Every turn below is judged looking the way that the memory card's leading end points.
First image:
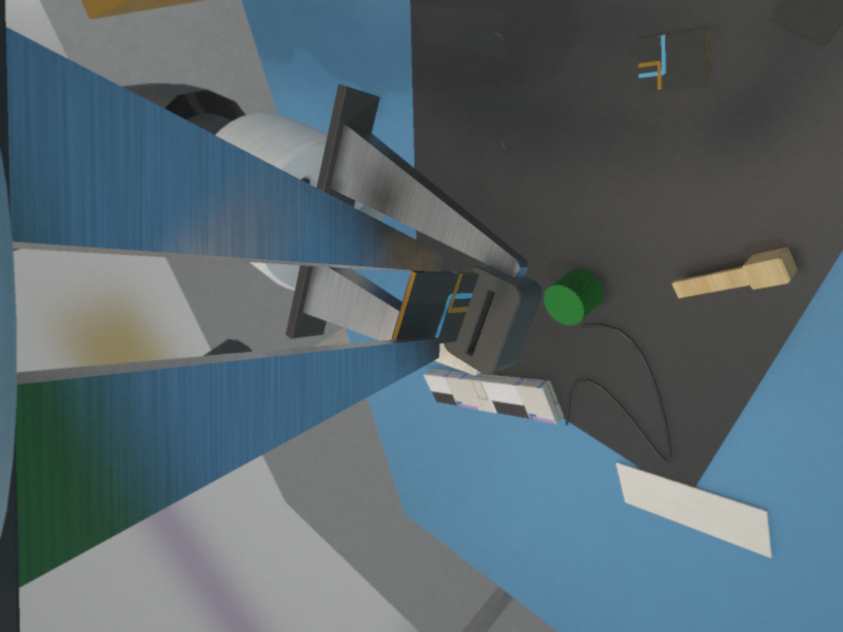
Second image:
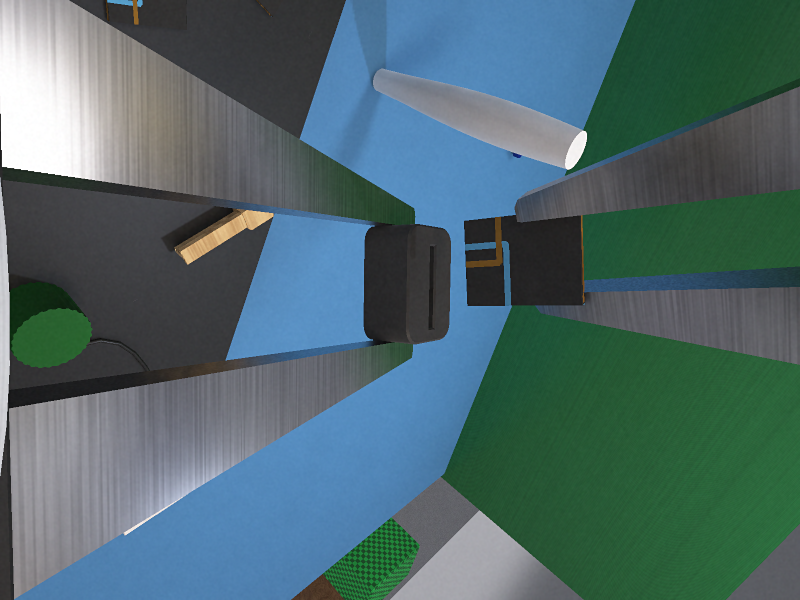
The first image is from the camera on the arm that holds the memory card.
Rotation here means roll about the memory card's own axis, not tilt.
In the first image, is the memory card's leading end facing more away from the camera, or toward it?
Away

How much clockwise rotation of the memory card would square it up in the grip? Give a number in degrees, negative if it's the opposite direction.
-21.8
